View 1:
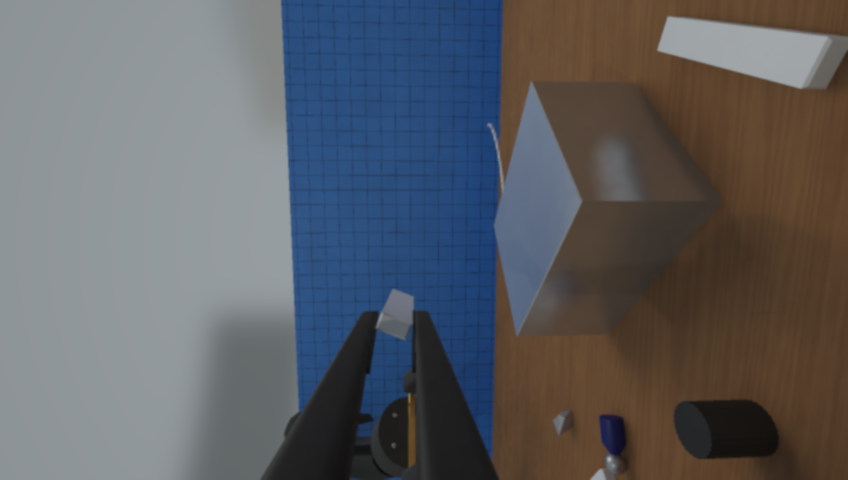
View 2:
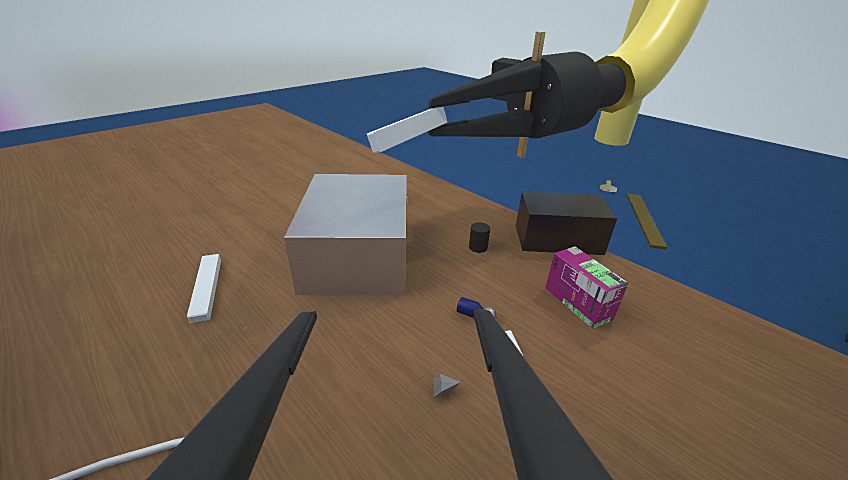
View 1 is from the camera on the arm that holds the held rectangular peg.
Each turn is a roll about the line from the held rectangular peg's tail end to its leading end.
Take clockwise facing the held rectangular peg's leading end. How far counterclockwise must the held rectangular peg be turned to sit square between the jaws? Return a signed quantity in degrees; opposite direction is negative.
-21.6
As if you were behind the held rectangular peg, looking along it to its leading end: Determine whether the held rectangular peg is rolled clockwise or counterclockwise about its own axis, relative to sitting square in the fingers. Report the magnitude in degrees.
21.6° clockwise
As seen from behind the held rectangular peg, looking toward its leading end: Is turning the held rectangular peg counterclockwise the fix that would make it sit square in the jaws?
yes
